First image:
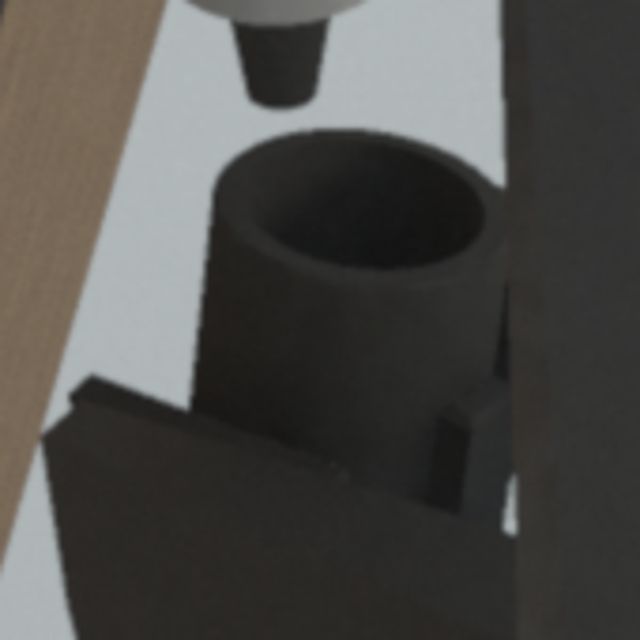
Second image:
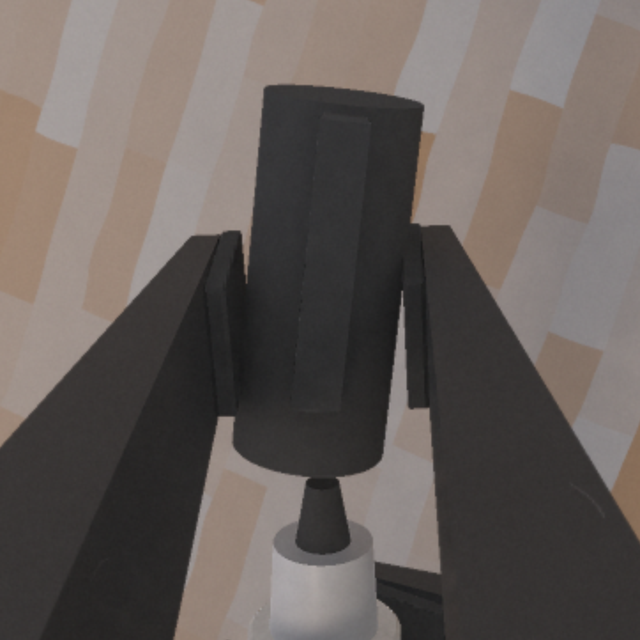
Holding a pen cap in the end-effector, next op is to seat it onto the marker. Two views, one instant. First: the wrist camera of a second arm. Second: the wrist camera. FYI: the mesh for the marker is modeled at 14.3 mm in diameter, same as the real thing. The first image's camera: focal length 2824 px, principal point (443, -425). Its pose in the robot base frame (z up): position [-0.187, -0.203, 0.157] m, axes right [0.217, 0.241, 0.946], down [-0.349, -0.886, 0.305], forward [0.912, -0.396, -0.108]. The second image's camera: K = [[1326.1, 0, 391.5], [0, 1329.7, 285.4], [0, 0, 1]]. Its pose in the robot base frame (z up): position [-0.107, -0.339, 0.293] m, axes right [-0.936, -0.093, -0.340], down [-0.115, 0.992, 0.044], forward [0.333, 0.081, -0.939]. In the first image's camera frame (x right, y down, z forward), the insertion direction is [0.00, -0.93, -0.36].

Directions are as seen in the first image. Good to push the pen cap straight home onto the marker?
Not yet. Swing the pen cap's back end 7 degrees right and 2 degrees away from the camera, pivoting on its leading end. Shift the pen cap 5 mm left and 2 mm away from the camera. Then slide it straight on.
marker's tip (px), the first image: (282, 92)
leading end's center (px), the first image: (364, 202)
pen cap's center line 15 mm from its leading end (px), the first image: (336, 413)
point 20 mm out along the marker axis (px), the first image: (288, 369)
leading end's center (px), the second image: (307, 449)
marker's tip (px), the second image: (322, 482)
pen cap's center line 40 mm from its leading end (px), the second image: (341, 121)
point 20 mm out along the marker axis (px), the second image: (320, 333)
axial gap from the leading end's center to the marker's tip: 7 mm
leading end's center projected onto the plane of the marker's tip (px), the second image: (308, 499)
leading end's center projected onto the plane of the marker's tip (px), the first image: (362, 104)
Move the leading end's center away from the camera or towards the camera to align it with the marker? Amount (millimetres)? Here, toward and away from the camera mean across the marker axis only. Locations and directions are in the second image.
away, 5 mm
